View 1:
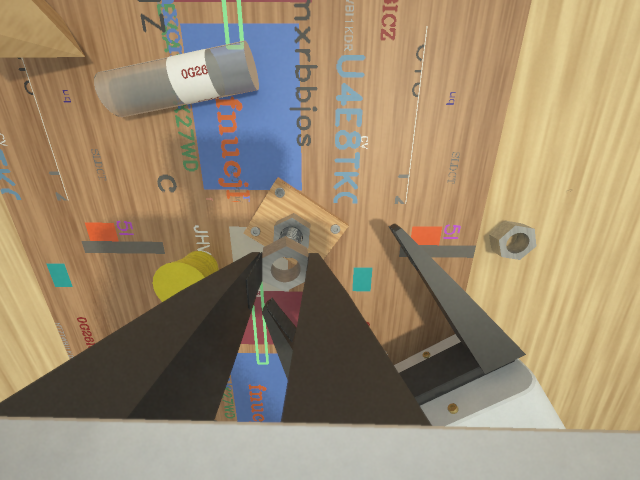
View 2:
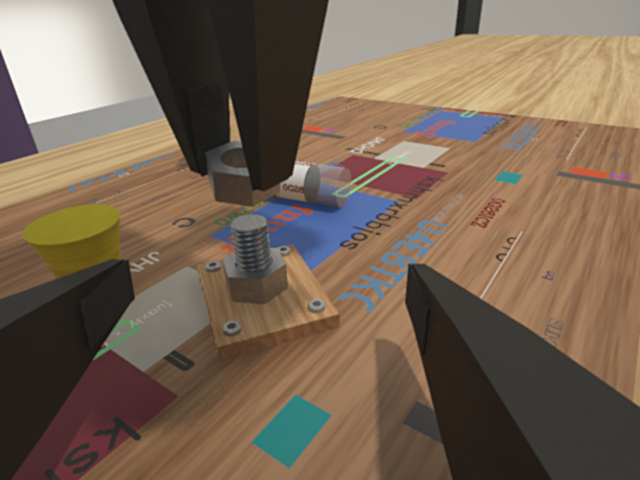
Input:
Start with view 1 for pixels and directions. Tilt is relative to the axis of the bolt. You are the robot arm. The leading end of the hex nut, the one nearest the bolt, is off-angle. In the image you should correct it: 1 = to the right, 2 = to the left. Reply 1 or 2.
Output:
1

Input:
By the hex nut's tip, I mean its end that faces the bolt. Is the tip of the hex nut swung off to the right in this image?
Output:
No.

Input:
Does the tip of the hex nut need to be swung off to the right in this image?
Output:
Yes.
